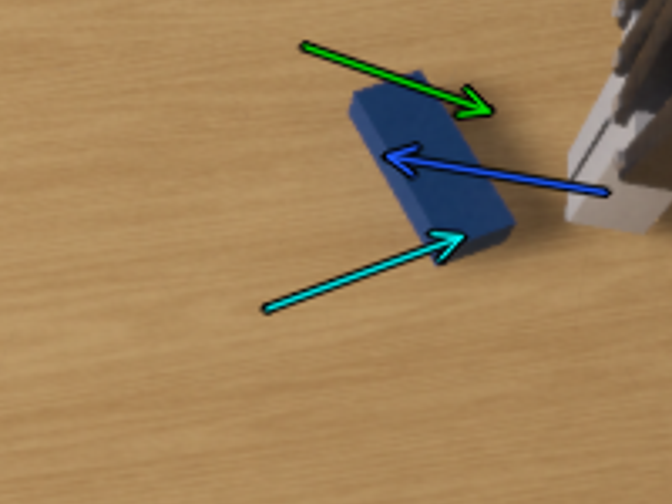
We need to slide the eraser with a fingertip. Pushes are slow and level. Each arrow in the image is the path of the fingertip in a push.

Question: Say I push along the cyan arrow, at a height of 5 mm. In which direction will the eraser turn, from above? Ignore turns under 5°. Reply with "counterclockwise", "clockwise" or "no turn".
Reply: counterclockwise
